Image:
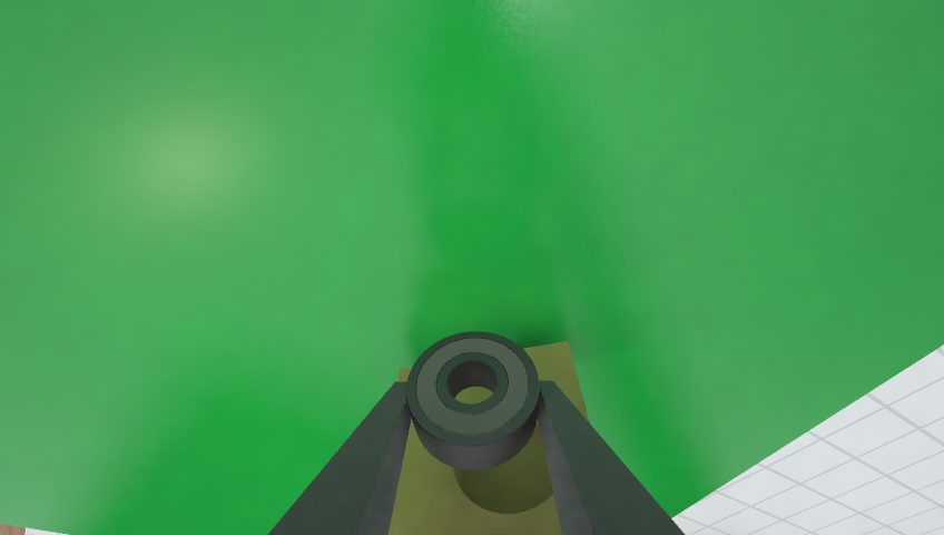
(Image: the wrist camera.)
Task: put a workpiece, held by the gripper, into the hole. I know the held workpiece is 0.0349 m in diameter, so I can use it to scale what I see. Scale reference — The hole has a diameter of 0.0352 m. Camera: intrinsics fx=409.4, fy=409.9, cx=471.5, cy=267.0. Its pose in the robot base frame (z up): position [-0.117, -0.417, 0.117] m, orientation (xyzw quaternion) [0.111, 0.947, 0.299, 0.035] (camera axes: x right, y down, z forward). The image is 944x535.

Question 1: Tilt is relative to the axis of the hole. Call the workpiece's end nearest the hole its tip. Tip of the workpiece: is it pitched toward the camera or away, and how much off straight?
Away, 7°

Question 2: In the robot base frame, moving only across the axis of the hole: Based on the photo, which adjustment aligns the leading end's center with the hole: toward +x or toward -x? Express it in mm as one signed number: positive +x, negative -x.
-6.0

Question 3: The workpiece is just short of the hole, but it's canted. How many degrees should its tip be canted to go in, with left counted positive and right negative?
-7°

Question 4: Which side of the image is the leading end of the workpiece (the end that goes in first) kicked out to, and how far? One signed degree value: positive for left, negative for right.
7°

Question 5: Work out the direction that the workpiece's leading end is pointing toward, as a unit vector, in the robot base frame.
[0.16, 0.98, -0.08]

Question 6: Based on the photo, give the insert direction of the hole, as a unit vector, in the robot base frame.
[0.00, 1.00, 0.00]

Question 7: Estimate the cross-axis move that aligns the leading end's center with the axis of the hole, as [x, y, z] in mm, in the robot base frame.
[-6.0, 0.0, 2.8]

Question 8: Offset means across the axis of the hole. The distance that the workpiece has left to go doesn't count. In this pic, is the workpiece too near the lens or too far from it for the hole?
Too far

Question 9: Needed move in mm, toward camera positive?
4.2 mm

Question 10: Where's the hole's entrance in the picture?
(509, 450)

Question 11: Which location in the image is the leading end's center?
(475, 406)

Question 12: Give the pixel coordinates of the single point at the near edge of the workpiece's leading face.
(493, 466)

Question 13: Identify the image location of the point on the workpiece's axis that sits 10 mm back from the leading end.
(472, 386)

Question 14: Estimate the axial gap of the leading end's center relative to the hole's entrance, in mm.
19.1

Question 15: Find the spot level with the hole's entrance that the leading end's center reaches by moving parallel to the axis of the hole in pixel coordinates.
(489, 444)
